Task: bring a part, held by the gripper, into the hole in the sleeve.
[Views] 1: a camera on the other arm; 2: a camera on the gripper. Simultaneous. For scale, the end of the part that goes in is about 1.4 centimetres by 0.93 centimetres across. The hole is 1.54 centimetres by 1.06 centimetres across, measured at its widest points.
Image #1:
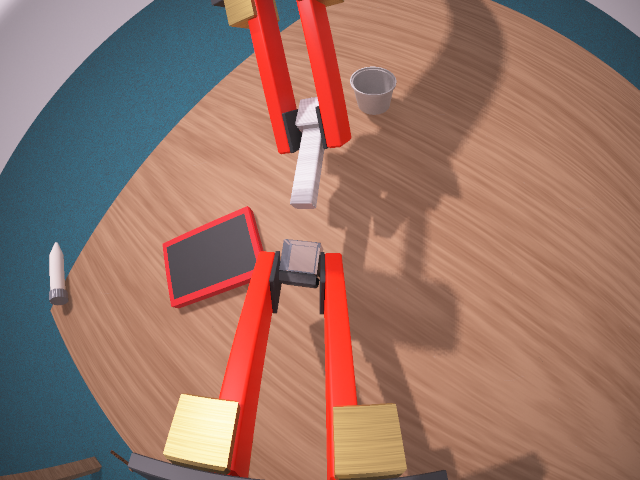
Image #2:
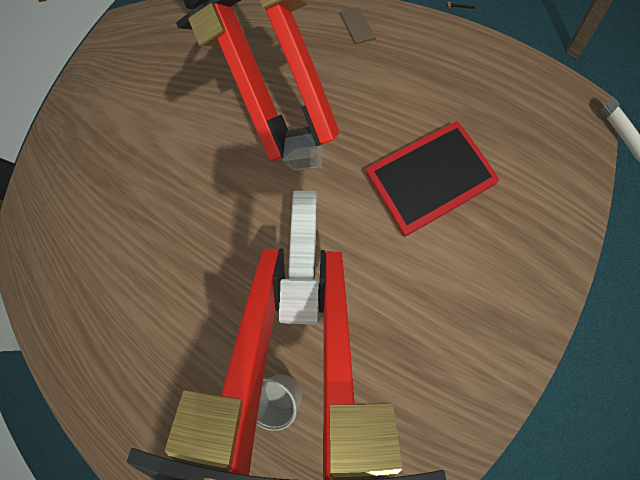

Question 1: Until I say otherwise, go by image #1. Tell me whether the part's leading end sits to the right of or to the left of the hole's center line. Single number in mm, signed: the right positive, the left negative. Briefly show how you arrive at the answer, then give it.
Tip at [302, 206], hole at [304, 243]
Gap along the axis ≈ 21.5 mm
Pushed straight in, it lands at [297, 242]
Its miss has a component of 7.0 px to the left
Scale that way ≈ 1.77 px/mm
Offset = 7.0 / 1.77 = 4.0 mm
Answer: -4.0

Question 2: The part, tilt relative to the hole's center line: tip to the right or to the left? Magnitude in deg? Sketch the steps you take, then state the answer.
Tip at [302, 206]
50 mm back along its center line: [314, 134]
If it were straight, that would be at [314, 134]
The difference has a component of 0.0 px to the right
At about 1.56 px/mm, that's 0.0 / 1.56 = 0.0 mm
Its rear end leans asin(0.0 / 50) = 0° that way
Answer: 0 deg

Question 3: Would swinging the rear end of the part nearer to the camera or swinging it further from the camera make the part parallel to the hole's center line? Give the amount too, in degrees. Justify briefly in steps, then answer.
Tip at [302, 206]
50 mm back along its center line: [314, 134]
If it were straight, that would be at [314, 134]
The difference has a component of 0.0 px nearer to the camera
At about 0.83 px/mm, that's 0.0 / 0.83 = 0.0 mm
Its rear end leans asin(0.0 / 50) = 0° that way
Answer: 0 deg

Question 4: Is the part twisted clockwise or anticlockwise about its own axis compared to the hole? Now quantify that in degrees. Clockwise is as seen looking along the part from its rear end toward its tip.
Clockwise, 15 deg
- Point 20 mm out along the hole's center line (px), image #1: [309, 210]
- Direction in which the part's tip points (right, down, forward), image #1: [-0.13, 0.97, -0.22]
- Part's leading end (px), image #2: [305, 193]
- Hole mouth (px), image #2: [302, 164]
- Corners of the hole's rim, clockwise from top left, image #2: [288, 162], [311, 158], [317, 166], [294, 169]
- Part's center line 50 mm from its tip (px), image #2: [301, 278]
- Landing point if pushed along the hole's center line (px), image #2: [307, 162]
